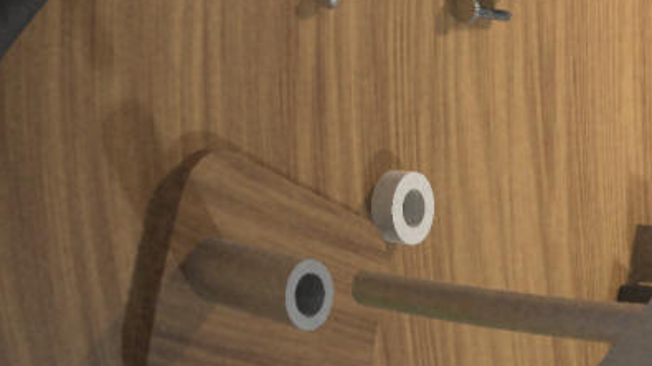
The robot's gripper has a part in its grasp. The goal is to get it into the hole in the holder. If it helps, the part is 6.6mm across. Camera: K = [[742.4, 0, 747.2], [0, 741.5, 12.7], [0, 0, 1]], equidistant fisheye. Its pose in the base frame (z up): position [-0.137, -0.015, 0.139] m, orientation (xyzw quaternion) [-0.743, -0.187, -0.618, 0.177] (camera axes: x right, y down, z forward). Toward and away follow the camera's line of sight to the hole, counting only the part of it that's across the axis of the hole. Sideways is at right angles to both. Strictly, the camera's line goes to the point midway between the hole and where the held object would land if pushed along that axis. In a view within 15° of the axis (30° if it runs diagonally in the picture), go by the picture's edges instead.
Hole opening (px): (310, 294)
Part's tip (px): (362, 287)
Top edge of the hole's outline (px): (313, 272)
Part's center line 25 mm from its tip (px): (479, 306)
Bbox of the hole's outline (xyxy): [294, 272, 324, 317]
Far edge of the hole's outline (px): (324, 297)
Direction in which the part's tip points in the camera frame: [-0.98, 0.03, 0.17]
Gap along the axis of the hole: 14.0 mm
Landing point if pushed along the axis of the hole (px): (308, 276)
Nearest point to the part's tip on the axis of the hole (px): (364, 306)
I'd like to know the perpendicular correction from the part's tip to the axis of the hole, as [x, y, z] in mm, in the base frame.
[1.5, -3.4, 0.0]
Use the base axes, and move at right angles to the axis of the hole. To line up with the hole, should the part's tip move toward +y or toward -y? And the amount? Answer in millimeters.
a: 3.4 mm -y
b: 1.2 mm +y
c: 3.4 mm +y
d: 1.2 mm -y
a
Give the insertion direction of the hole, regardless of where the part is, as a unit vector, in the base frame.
[0.00, 0.00, -1.00]
